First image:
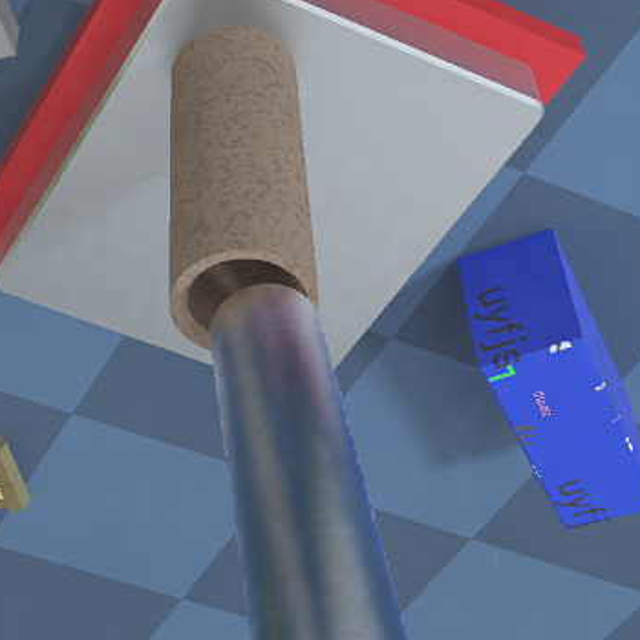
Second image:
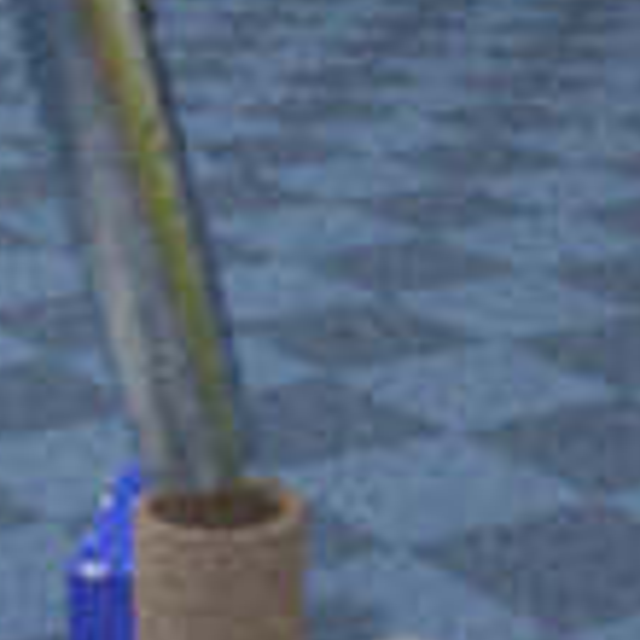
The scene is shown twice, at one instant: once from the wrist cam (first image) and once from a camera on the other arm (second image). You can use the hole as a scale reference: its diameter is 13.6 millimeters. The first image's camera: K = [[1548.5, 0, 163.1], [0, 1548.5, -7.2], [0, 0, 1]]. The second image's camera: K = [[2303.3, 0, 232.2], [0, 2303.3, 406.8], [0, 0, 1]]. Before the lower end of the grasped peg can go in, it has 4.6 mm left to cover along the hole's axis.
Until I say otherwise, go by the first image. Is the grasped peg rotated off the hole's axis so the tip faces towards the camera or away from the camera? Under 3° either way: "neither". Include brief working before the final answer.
If it were straight, the grasped peg would be seen about 47° from end-on
It's seen about 31° from end-on
Its tail end leans 47 - 31 = 16° towards the camera, so its tip points away from the camera
Final answer: Away
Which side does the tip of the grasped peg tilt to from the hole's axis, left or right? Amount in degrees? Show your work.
Tip at (265, 334)
30 mm back along its center line: (298, 492)
If it were straight, that would be at (279, 559)
The difference has a component of 21.7 px right
At about 10.15 px/mm, that's 21.7 / 10.15 = 2.1 mm
Its tail end leans asin(2.1 / 30) = 4° that way, so its tip points left
Final answer: Left, 4°
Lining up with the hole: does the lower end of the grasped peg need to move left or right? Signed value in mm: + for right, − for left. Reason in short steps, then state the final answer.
Tip at (265, 334), hole at (244, 304)
Gap along the axis ≈ 4.6 mm
Pushed straight in, it lands at (263, 304)
Its miss has a component of 19.8 px right
Scale that way ≈ 8.46 px/mm
Offset = 19.8 / 8.46 = 2.3 mm
Final answer: -2.3
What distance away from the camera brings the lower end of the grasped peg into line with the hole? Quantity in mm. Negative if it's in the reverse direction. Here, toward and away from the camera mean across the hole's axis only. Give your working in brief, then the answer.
The first image: tip at (265, 334), hole at (244, 304)
The second image: tip at (199, 458), hole at (219, 504)
Let g be the gap along the axis, d the offset away from the first image's camera, and s the offset to the right in the first image
s ≈ 2.3 mm
In the first image it looks 3.5 mm out along the axis: 0.72 g + 0.69 d - 0.01 s = 3.5
In the second image it looks 4.8 mm out along the axis: 0.93 g + 0.31 d + 0.18 s = 4.8
Solving: g = 4.6 mm, d = 0.3 mm
Final answer: -0.3
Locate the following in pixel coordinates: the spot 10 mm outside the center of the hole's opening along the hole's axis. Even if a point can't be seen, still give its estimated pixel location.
(247, 369)
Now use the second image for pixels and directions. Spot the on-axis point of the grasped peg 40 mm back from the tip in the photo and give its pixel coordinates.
(104, 107)
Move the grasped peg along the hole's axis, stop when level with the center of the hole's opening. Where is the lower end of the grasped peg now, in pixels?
(200, 500)
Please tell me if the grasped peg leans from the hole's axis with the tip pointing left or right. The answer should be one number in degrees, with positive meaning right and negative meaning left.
12
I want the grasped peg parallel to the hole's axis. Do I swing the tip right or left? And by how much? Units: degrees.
Left, 12°
